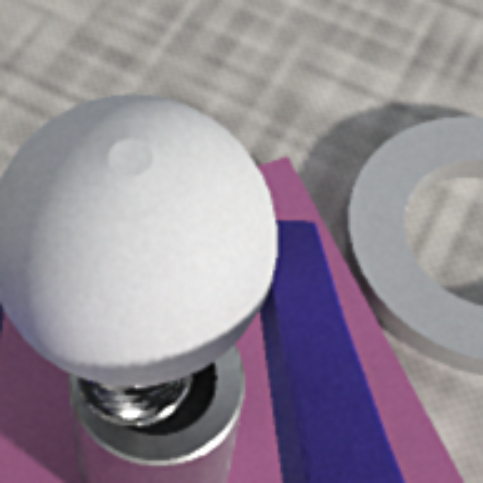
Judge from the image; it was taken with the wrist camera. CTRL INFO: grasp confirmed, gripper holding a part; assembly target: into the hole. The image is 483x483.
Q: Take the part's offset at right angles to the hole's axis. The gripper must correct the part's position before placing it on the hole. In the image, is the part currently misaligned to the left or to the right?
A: To the left
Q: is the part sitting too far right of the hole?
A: no
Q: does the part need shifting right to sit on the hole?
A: yes
